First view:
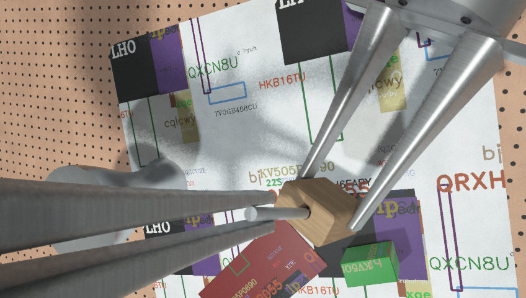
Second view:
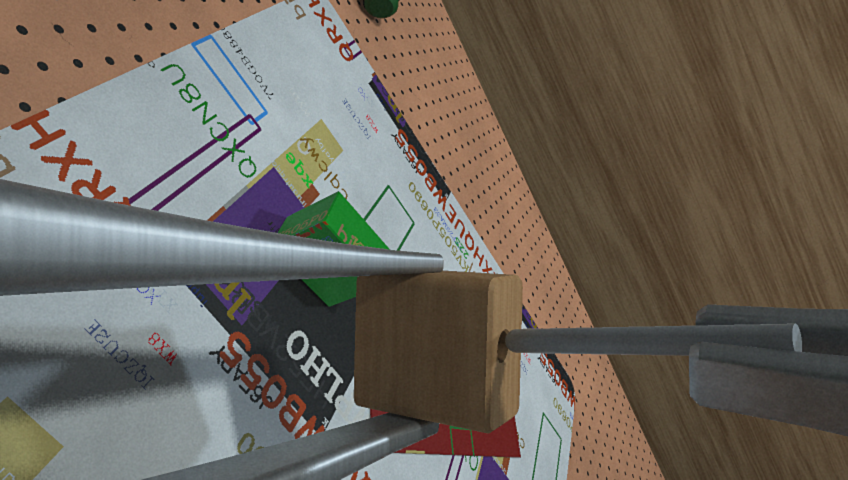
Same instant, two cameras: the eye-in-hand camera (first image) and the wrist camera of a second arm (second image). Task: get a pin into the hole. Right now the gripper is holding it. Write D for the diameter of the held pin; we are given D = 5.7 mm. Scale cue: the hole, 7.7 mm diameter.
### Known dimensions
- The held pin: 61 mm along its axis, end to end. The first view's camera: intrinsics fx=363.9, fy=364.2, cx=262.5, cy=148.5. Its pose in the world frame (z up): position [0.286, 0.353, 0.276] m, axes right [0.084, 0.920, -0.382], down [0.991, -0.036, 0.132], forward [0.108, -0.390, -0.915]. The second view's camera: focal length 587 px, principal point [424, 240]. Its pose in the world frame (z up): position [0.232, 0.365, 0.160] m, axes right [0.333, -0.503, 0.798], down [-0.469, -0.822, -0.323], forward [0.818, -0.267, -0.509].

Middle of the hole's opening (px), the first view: [304, 211]
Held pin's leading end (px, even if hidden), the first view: [305, 213]
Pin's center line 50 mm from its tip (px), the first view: [263, 213]
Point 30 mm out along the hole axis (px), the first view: [267, 219]
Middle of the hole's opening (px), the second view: [504, 347]
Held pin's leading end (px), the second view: [507, 340]
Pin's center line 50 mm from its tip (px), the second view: [729, 340]
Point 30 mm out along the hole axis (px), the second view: [633, 363]
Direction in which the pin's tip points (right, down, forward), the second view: [-0.70, 0.12, 0.70]
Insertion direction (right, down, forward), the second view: [-0.86, -0.03, 0.51]
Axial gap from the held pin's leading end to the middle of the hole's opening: 1 mm
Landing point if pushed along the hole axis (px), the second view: [504, 340]
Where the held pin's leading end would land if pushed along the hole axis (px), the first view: [306, 213]

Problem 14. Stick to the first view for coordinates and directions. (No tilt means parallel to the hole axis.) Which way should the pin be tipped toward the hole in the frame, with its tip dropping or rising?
rising

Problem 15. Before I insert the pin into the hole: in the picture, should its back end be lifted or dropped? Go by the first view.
Dropped

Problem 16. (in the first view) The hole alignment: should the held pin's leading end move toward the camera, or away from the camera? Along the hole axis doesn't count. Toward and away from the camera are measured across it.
Away

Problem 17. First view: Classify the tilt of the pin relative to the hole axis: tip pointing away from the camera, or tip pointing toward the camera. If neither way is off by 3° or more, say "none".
Away

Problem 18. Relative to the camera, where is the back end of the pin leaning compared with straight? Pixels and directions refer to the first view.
Toward the camera

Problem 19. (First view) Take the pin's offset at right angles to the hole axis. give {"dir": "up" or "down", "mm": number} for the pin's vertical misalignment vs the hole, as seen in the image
{"dir": "down", "mm": 1}

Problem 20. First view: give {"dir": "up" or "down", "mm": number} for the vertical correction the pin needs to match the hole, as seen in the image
{"dir": "up", "mm": 1}
